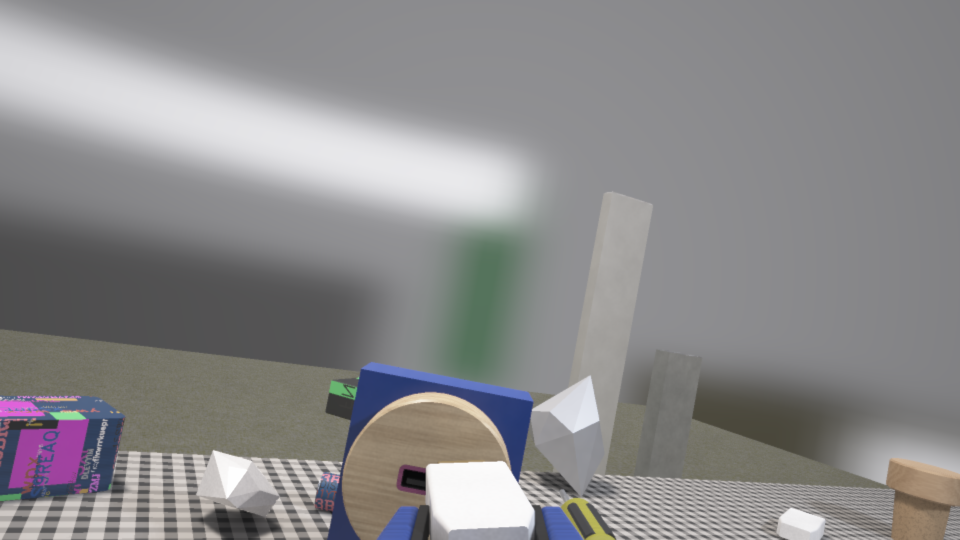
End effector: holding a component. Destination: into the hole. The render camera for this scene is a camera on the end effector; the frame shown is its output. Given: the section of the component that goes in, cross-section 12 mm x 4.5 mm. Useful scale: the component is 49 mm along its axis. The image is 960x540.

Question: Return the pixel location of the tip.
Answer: (461, 469)
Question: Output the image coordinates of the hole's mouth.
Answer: (424, 481)
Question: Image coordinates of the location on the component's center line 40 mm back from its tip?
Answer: (481, 529)
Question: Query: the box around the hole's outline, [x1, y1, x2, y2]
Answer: [400, 468, 447, 494]
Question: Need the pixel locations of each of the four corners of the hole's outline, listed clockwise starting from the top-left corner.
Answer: (403, 468), (447, 476), (444, 494), (400, 486)
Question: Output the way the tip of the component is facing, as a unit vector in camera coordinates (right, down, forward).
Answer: [-0.13, 0.03, 0.99]
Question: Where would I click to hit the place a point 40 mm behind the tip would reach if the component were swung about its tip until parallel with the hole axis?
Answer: (456, 526)
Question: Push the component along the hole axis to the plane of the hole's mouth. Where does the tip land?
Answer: (462, 454)
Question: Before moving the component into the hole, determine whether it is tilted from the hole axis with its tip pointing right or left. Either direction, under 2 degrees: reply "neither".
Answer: Left
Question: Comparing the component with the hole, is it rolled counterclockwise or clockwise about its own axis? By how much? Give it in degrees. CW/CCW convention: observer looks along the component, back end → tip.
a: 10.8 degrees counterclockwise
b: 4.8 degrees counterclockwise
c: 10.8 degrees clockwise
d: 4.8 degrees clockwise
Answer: a
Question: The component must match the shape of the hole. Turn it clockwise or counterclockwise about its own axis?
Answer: Clockwise
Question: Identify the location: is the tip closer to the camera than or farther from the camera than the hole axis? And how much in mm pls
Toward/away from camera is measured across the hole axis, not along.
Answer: Closer, 9.2 mm
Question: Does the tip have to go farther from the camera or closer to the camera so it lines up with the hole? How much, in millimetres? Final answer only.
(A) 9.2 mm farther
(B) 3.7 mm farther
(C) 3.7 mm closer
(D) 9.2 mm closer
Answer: A
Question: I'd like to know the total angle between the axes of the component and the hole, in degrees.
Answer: 6.9 degrees
